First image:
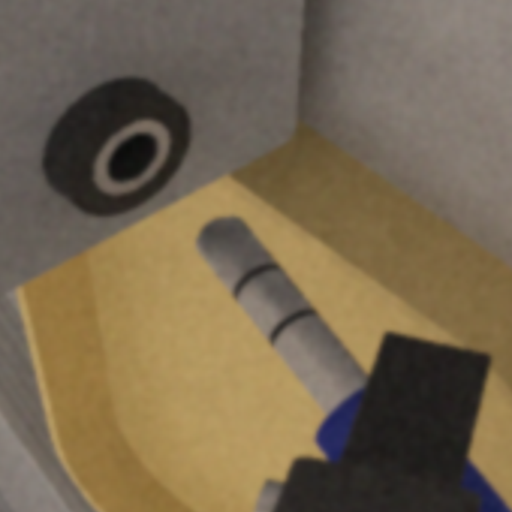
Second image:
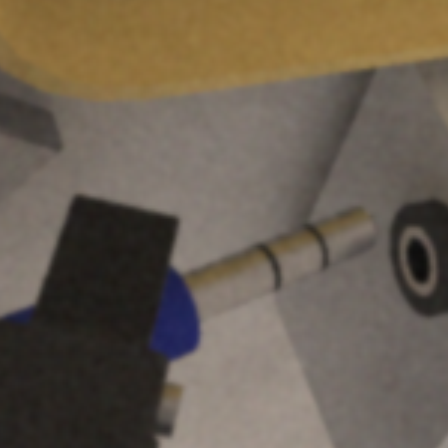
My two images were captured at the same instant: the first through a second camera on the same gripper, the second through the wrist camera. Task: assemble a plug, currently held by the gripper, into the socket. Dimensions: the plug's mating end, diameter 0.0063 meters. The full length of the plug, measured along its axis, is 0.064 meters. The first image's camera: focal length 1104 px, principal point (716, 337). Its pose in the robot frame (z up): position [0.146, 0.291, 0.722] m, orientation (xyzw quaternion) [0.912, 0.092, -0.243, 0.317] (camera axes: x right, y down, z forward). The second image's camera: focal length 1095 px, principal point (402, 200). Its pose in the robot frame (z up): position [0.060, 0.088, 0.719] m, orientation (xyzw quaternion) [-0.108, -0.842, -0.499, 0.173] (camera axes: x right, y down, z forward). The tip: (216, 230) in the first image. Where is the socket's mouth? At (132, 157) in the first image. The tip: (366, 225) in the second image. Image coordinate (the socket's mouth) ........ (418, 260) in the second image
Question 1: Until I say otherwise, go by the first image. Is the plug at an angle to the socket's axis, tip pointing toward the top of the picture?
yes
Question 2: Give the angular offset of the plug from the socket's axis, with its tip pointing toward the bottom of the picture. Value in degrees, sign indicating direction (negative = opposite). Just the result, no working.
-12.0
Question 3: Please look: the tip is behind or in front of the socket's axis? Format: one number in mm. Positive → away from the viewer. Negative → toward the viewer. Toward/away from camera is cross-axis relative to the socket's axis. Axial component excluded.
7.5
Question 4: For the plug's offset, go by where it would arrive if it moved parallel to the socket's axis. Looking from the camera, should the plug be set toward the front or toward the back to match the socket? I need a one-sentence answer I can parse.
It should be set toward the front.
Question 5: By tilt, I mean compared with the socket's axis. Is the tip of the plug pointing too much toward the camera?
No
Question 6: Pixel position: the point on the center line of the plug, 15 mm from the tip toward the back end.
(287, 318)
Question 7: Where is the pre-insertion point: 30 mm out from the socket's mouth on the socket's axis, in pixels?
(331, 309)
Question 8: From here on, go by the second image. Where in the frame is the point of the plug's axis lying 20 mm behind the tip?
(242, 276)
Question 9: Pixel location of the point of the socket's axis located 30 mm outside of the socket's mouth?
(217, 304)
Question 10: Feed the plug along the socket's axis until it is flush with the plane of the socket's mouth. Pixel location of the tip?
(424, 214)
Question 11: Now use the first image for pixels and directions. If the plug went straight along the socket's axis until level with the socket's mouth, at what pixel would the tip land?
(160, 187)
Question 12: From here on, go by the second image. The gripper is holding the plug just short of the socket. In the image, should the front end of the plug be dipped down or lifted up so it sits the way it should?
down
